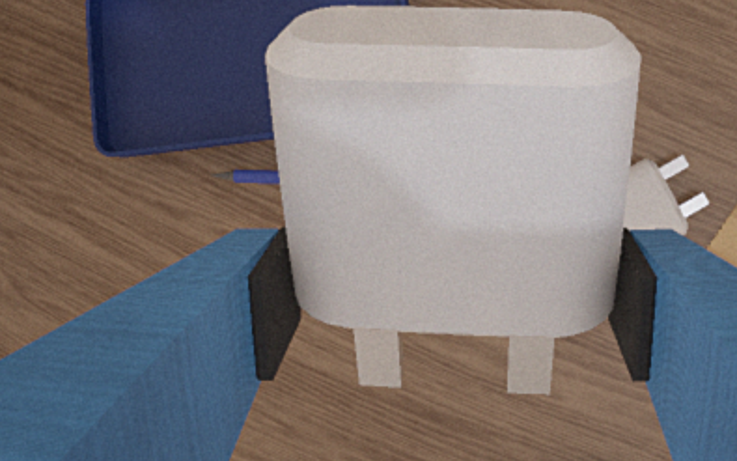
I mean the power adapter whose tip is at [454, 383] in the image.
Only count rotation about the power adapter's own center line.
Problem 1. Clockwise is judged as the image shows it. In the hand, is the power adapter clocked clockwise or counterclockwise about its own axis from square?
clockwise
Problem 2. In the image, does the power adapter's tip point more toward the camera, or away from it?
away
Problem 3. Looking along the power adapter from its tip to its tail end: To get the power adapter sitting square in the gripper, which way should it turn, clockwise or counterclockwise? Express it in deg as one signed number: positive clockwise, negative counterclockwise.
4
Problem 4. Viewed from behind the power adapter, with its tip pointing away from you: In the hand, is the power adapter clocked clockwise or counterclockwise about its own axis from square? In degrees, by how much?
4° clockwise
